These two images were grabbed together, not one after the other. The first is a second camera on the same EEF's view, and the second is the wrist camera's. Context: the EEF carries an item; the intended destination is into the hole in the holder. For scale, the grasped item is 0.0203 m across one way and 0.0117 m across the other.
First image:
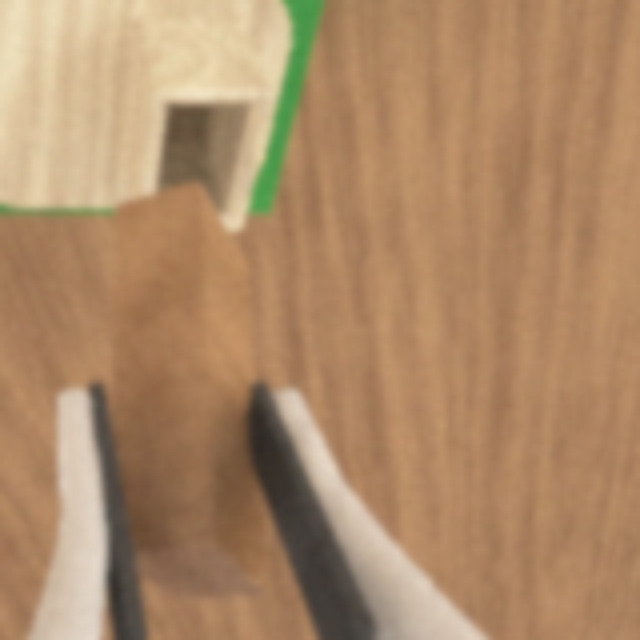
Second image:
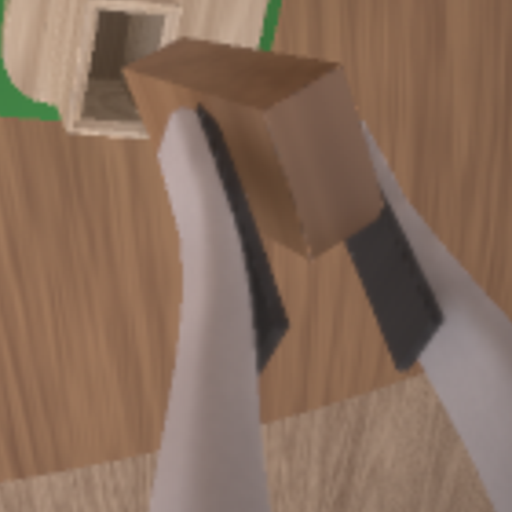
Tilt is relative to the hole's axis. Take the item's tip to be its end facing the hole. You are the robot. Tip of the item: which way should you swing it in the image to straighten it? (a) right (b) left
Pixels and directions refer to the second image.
a
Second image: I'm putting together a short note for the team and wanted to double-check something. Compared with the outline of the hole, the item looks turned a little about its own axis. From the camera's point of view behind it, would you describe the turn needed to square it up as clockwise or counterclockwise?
Clockwise
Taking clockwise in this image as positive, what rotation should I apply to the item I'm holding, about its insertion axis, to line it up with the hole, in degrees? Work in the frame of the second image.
+29°
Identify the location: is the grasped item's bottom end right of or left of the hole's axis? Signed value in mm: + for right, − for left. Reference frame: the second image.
4.9
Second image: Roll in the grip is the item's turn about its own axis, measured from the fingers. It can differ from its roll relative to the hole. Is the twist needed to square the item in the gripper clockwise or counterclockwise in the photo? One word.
clockwise
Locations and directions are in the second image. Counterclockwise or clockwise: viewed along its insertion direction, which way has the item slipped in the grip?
It has slipped counterclockwise in the grip.
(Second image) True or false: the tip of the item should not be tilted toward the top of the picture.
False
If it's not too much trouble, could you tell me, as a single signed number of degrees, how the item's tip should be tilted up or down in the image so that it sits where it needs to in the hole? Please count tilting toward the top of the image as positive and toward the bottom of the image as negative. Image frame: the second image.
+15°
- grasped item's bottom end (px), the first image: (184, 232)
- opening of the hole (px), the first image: (200, 166)
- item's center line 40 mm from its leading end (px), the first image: (190, 510)
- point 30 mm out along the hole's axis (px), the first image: (237, 301)
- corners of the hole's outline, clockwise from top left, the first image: (168, 107), (253, 107), (229, 219), (152, 219)
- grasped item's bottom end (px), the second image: (173, 107)
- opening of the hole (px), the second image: (124, 70)
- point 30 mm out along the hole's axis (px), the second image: (167, 142)
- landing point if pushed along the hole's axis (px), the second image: (150, 72)
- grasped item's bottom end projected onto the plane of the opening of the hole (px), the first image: (168, 166)
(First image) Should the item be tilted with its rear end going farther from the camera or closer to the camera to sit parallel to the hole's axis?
closer
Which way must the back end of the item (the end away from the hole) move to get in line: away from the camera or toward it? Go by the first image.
Toward it
